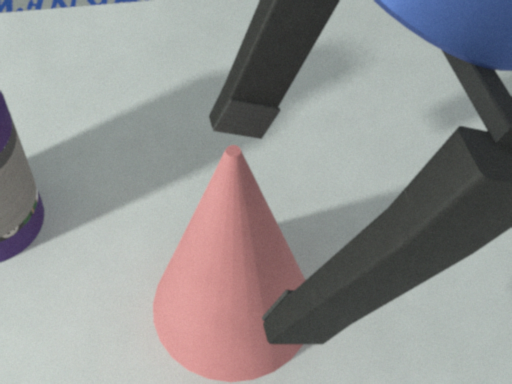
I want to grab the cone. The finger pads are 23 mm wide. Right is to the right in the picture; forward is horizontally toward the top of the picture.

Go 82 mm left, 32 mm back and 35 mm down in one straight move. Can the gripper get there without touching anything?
Yes
